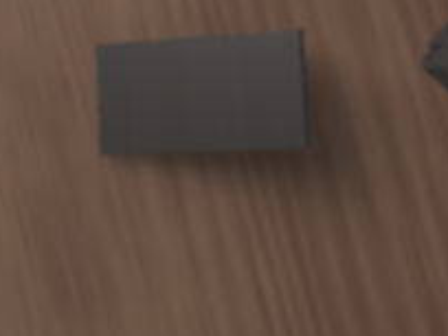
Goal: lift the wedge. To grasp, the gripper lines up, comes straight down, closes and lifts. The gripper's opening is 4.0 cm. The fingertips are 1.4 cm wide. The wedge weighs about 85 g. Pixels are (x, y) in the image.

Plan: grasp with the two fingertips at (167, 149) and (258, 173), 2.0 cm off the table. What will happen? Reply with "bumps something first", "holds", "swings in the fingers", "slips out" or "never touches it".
slips out
